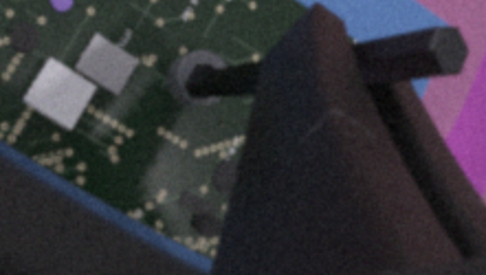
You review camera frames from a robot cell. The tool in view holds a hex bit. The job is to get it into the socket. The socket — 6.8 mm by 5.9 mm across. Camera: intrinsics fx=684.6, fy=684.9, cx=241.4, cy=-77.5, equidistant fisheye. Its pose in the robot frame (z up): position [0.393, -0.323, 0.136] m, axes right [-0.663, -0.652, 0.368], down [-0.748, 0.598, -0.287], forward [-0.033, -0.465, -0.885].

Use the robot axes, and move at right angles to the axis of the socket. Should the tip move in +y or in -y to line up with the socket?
-y
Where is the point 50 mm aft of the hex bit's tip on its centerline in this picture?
(320, 70)
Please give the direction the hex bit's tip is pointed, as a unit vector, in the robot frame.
[0.05, 0.01, -1.00]
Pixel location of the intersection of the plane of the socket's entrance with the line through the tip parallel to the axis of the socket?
(196, 85)
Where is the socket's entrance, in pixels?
(204, 77)
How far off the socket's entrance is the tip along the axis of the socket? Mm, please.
0.3 mm
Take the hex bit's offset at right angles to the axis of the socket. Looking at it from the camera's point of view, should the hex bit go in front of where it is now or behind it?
behind
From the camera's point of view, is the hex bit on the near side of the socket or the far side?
The near side.
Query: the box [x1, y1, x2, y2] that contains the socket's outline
[189, 63, 218, 91]
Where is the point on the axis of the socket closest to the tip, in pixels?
(204, 77)
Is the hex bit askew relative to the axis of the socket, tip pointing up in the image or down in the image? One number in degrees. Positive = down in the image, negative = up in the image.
-2
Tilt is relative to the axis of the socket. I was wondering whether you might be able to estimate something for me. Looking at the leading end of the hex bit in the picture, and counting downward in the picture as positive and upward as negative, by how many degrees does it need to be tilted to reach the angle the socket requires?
+2°
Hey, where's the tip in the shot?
(197, 85)
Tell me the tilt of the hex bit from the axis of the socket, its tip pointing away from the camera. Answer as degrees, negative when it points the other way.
-2
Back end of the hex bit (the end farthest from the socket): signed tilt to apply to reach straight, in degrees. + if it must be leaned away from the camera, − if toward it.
-2°
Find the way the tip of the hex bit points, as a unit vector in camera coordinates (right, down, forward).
[-0.41, 0.26, 0.88]
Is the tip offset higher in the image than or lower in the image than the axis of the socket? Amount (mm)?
Lower, 1.3 mm
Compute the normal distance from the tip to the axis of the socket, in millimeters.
2.4 mm
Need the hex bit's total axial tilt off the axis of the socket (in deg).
3°
